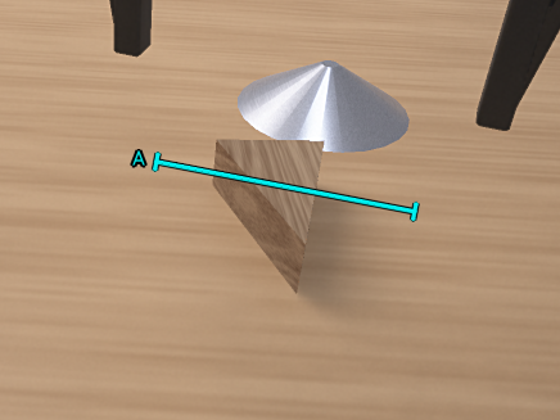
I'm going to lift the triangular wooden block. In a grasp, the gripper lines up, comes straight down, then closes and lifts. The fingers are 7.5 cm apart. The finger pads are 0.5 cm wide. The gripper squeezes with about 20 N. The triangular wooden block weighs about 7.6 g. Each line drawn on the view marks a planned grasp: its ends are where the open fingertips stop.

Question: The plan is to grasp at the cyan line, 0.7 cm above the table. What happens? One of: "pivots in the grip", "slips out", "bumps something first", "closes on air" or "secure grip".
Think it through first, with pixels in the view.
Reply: Open fingertips: (156, 161) and (414, 211)
Way in: clear.
The fingers overlap it by 0.9 cm from their tips.
Width at the pads: 2.7 cm
Once gripped, the pads press on it about 20° from head-on.
Weight: about 7.6 g
Center of mass: (277, 194), 0.8 cm horizontally from the middle of where it's gripped
The pads can hold that.
Answer: secure grip
